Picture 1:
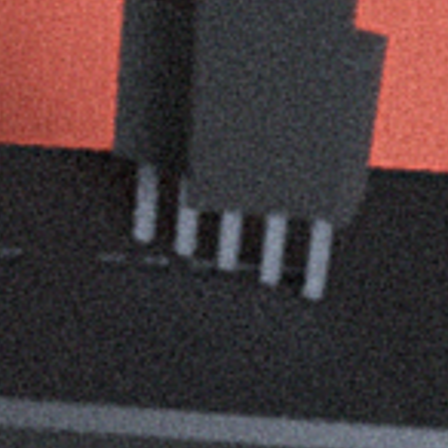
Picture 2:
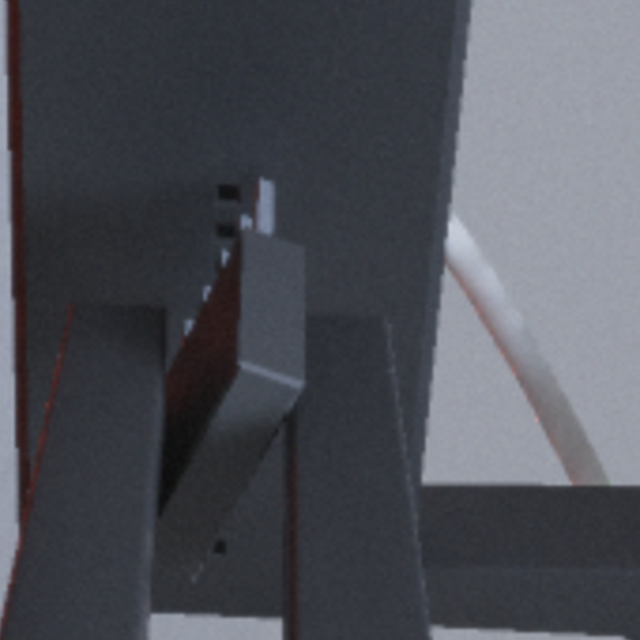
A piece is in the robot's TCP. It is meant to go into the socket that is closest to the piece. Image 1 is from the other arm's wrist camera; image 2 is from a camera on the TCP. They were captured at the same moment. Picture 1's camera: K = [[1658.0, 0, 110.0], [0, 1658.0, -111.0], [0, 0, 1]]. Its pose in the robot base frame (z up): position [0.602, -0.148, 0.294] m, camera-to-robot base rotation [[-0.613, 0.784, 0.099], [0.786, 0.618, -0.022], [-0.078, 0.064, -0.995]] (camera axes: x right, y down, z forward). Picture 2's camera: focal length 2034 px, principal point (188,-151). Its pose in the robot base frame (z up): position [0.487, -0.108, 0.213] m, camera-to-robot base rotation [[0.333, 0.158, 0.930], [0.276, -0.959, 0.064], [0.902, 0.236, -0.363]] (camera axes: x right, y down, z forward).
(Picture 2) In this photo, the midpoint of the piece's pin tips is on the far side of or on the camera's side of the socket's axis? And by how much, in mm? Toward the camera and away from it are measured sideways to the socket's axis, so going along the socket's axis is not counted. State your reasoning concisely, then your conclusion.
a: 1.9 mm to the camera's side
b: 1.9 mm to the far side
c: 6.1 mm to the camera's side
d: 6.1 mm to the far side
Picture 2: leading end at (226,257), socket at (224,270)
Picture 1: leading end at (227,264), socket at (202,269)
Let g be the gap along the axis, d the offset away from picture 2's camera, and s the offset to the right in picture 2
s ≈ 0.1 mm
In picture 2 it looks -0.9 mm out along the axis: 0.65 g + 0.76 d = -0.9
In picture 1 it looks 1.9 mm across the axis (right is positive): -1.0 d = 1.9
Solving: g = 0.8 mm, d = -1.9 mm
Final answer: a
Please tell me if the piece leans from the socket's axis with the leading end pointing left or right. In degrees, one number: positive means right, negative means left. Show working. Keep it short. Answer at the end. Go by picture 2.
Leading end at (226,257)
20 mm back along its center line: (216,450)
If it were straight, that would be at (217,458)
The difference has a component of 1.2 px left
At about 15.41 px/mm, that's 1.2 / 15.41 = 0.1 mm
Its tail end leans asin(0.1 / 20) = 0° that way
Final answer: 0
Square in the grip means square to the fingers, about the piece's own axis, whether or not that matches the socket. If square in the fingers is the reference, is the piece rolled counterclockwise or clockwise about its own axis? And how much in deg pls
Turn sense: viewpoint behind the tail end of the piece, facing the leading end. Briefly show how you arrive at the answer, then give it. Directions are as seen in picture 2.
Across its leading end, its midline runs from (219,255) to (233,260)
Square in the fingers, that would run from (219,257) to (233,258)
So it's rolled about 21° clockwise
Final answer: 21° clockwise
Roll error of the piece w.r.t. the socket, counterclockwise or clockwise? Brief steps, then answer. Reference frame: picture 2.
Across its leading end, its midline runs from (219,255) to (233,260)
Matched to the socket, that would run from (219,257) to (233,258)
So it's rolled about 21° clockwise
Final answer: Clockwise
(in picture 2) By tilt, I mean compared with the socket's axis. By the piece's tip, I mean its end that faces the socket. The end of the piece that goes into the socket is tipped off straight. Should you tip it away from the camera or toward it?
toward
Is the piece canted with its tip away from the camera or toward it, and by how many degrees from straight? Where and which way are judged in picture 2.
Tip away from the camera, 2°
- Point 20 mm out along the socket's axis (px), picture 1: (214,49)
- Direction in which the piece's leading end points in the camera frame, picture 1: [-0.05, 0.89, 0.45]
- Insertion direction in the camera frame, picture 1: [-0.02, 0.89, 0.45]
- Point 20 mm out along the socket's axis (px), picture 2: (215,470)
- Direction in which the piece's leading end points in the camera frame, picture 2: [0.05, -0.45, 0.89]
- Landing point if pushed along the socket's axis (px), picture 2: (226,250)
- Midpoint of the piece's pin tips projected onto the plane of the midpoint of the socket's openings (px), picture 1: (226,272)
